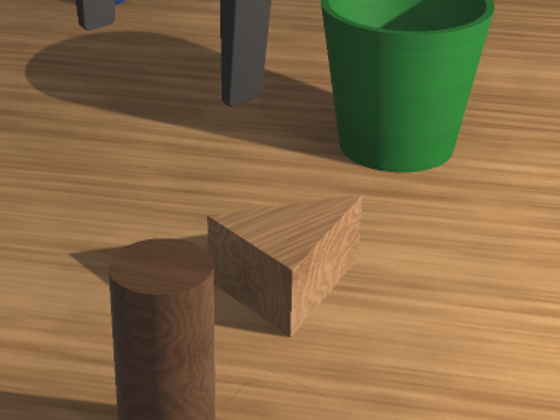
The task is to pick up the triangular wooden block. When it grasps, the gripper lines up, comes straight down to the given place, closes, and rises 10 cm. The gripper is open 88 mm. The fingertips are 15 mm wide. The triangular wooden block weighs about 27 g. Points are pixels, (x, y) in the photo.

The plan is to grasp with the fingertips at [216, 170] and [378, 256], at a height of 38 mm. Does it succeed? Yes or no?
No
